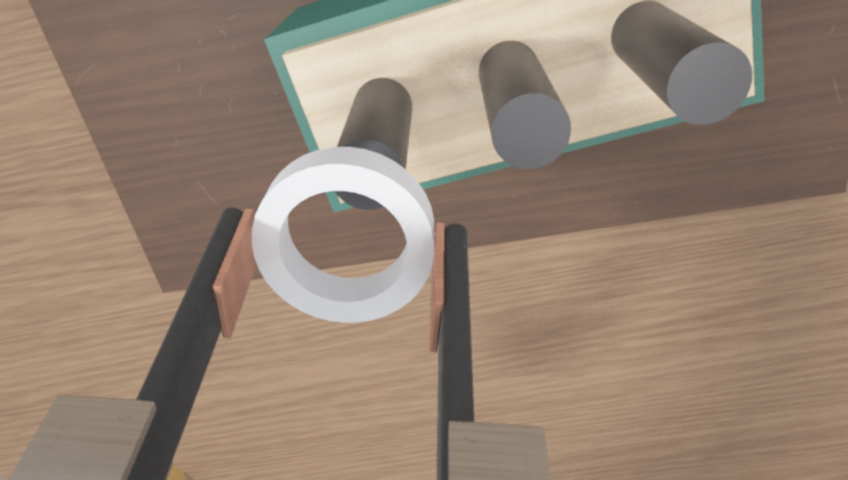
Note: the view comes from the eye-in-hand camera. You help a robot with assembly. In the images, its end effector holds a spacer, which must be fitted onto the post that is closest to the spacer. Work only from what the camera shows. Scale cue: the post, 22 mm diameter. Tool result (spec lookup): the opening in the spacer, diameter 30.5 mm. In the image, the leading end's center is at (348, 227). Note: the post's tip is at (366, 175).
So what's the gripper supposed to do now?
It's lined up and straight, so guide it straight on.
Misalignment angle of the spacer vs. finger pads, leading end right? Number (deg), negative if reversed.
0
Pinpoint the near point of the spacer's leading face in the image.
(367, 149)
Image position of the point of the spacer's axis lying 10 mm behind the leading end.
(343, 247)
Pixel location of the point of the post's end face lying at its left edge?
(329, 166)
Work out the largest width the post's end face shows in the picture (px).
77 px
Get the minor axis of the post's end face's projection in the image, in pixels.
69 px
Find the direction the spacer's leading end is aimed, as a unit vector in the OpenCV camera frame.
[0.02, -0.49, 0.87]
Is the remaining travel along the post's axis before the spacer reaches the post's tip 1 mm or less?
no
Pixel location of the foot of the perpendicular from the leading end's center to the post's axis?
(356, 222)
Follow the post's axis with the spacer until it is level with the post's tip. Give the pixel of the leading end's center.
(360, 180)
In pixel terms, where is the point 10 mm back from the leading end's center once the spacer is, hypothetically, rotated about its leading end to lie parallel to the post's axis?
(343, 247)
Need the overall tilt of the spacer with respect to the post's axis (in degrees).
0 degrees
